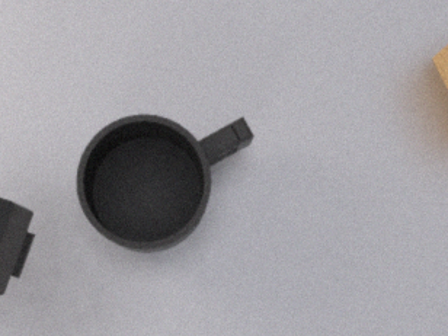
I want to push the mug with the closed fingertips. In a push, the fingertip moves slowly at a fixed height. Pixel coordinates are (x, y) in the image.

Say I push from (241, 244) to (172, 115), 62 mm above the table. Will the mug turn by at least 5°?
Yes.
